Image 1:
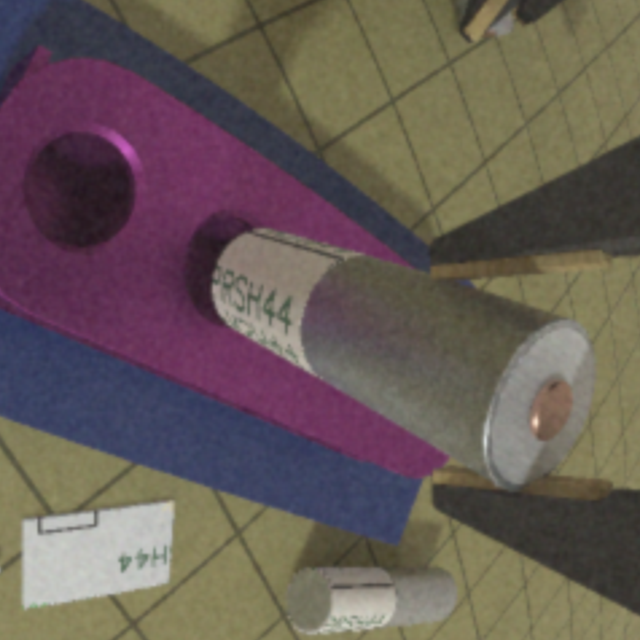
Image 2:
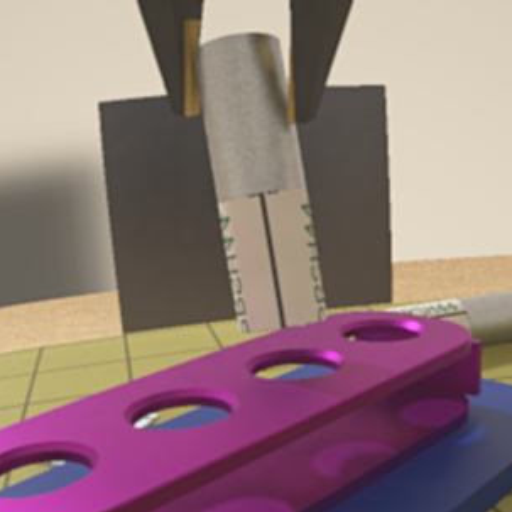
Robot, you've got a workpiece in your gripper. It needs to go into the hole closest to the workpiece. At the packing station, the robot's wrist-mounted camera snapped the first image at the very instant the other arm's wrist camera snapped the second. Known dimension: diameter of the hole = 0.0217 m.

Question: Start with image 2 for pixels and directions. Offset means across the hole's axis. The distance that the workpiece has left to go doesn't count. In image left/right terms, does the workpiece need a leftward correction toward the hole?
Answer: No
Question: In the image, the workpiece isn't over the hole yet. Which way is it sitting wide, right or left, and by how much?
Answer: Left, 2 mm
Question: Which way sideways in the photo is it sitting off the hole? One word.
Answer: left
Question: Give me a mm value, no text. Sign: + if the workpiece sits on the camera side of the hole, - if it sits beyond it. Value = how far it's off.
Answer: -1
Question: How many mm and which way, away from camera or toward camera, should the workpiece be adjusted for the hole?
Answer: 1 mm toward the camera.
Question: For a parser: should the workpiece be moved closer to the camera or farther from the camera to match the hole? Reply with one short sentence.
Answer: It should be moved closer to the camera.
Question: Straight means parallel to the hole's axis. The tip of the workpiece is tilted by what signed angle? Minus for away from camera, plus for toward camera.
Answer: +11°
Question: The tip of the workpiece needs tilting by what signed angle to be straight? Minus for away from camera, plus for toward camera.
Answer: -11°
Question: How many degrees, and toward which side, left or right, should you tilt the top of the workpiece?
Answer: 6 degrees, right
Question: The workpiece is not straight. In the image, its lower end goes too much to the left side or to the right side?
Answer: right
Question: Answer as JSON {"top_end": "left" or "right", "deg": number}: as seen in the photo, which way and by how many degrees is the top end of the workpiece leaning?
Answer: {"top_end": "left", "deg": 6}
